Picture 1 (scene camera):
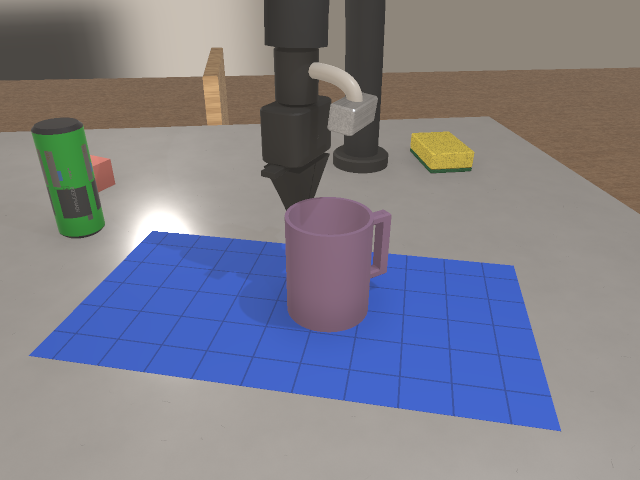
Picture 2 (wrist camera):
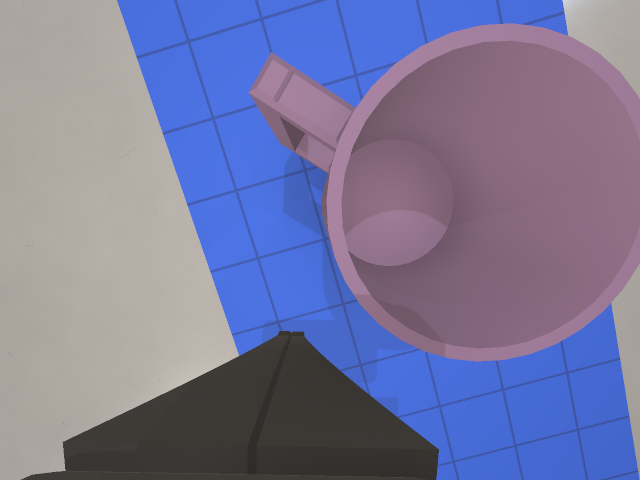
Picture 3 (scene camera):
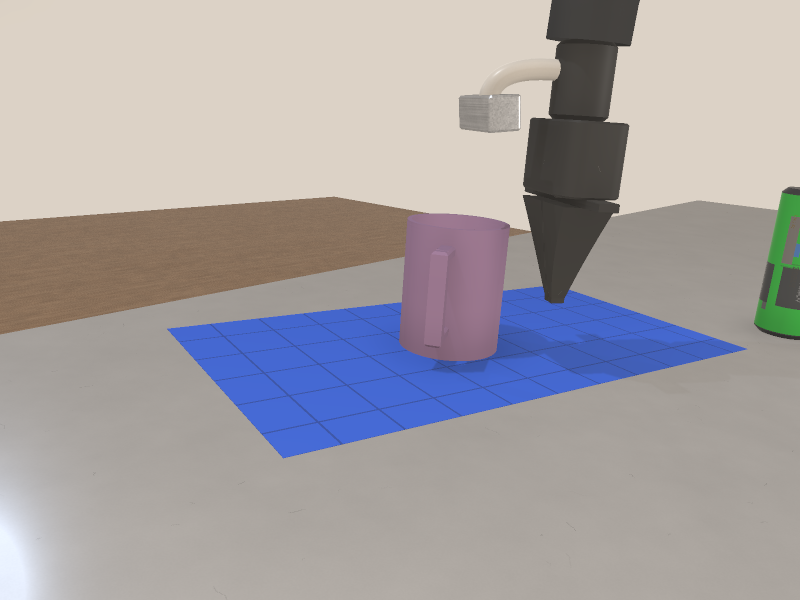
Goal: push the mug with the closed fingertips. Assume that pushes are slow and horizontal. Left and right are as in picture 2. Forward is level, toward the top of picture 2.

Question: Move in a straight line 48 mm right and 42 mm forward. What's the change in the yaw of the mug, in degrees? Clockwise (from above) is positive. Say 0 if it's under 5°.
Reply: -37

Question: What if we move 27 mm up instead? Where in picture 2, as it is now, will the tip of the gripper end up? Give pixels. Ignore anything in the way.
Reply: (284, 380)

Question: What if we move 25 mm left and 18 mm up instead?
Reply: (219, 366)

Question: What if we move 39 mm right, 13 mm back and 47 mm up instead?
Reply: (415, 468)

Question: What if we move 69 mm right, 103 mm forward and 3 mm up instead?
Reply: (469, 89)

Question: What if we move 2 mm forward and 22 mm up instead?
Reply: (285, 366)

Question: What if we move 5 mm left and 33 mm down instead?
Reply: (287, 313)
